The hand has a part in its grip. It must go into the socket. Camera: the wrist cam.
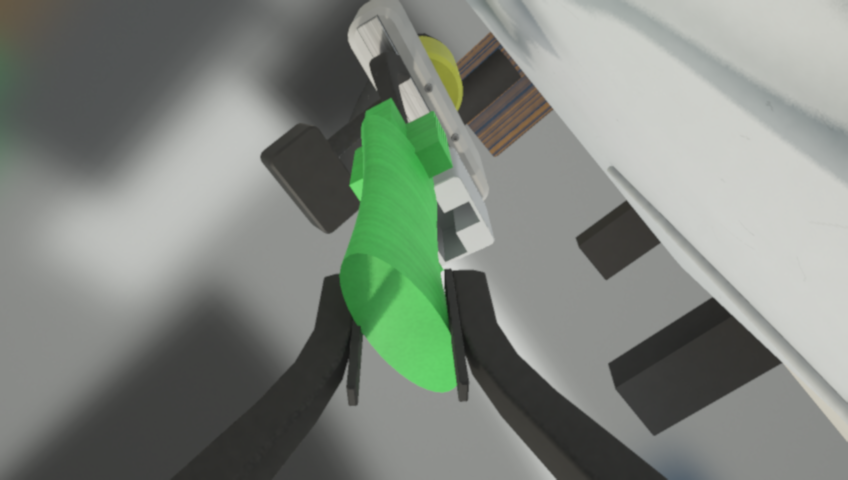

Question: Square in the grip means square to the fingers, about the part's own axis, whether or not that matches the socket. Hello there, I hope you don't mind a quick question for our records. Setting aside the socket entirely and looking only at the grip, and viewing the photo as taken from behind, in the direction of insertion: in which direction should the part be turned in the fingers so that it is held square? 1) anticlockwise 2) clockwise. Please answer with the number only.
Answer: 2
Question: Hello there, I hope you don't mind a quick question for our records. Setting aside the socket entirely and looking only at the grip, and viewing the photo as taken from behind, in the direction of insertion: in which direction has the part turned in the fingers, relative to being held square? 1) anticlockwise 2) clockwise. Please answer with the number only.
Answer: 1
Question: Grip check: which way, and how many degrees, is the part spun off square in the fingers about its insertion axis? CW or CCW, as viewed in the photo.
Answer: CCW 27°
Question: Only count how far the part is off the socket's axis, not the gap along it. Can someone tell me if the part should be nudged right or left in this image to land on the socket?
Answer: It should be nudged right.
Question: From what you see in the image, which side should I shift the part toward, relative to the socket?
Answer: The right
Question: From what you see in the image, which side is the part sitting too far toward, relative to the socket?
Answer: The left
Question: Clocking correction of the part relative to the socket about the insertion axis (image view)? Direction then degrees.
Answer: CCW 2 deg
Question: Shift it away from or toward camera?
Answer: Away
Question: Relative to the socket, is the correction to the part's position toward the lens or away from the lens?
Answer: Away from the lens
